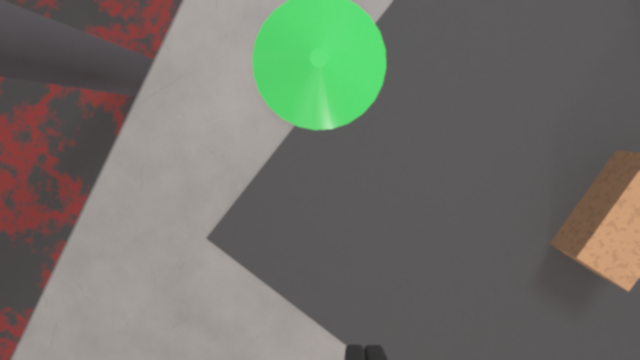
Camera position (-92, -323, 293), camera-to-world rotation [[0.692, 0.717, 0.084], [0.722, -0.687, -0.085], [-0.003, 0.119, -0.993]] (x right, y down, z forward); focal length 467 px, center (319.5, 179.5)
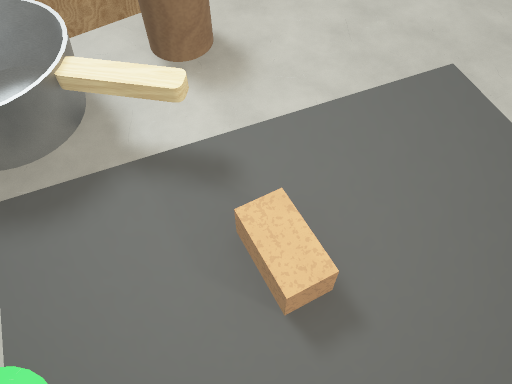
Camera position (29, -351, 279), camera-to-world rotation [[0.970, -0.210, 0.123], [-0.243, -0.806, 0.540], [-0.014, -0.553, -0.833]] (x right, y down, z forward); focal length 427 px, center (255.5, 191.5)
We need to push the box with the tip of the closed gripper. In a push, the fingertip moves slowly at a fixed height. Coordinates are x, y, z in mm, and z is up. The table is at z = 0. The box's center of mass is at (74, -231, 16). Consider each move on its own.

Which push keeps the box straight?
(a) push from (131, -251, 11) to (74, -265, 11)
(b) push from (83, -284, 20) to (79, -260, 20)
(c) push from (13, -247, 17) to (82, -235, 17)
(b)

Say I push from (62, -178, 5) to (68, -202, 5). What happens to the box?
It slides along with almost no turn.

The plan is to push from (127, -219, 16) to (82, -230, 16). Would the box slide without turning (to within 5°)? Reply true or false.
true

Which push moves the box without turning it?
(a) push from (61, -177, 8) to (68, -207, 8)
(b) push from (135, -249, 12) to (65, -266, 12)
(a)
